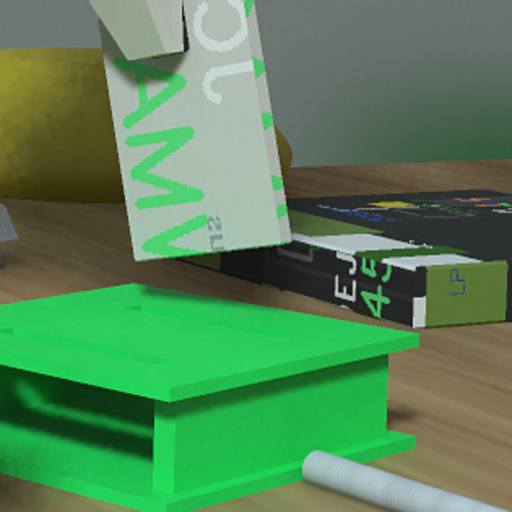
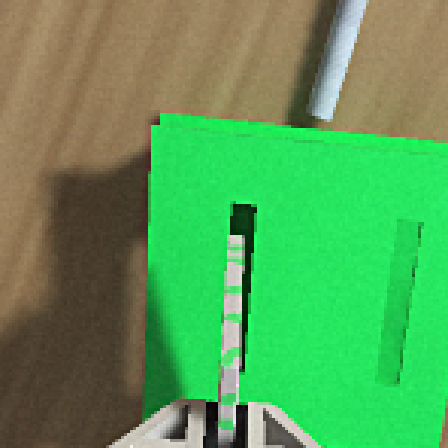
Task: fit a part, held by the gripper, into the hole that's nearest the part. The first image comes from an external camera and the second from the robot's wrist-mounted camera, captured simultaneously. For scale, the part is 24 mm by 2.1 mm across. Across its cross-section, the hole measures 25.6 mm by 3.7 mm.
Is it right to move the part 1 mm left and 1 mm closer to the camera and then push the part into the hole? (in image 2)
Not yet. That move goes the wrong way. Tilt the part's tail end 12° closer to the camera, pivoting on its leading end. Shift the part 1 mm right and 1 mm closer to the camera. Then slide it straight in.
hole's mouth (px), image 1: [209, 320]
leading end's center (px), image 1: [211, 252]
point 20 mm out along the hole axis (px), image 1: [213, 162]
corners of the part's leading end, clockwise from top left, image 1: [135, 261], [145, 259], [292, 242], [281, 244]
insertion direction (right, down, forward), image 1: [-0.02, 0.99, 0.10]
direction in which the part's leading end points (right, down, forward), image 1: [0.15, 0.99, -0.04]
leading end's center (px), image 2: [230, 312]
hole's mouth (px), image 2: [238, 291]
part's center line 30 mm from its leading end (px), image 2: [224, 441]
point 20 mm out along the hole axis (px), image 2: [234, 335]
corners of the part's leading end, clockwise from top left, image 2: [228, 233], [244, 234], [232, 383], [218, 382]
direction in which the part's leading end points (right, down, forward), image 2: [-0.05, -0.63, 0.77]
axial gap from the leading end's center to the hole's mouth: 8 mm
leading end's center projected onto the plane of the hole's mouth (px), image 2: [232, 295]
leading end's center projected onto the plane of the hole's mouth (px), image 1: [209, 319]
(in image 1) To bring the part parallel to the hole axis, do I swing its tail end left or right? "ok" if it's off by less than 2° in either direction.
right
